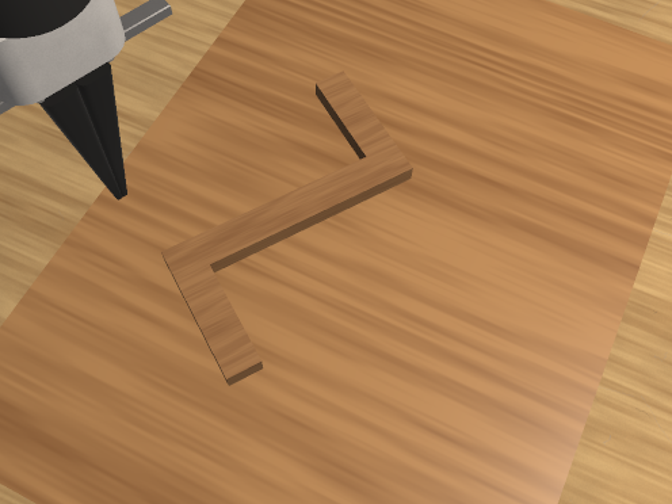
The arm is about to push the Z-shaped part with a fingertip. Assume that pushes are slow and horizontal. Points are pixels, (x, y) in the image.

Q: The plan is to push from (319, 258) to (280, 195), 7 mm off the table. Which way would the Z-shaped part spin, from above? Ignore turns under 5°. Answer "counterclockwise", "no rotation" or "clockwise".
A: no rotation
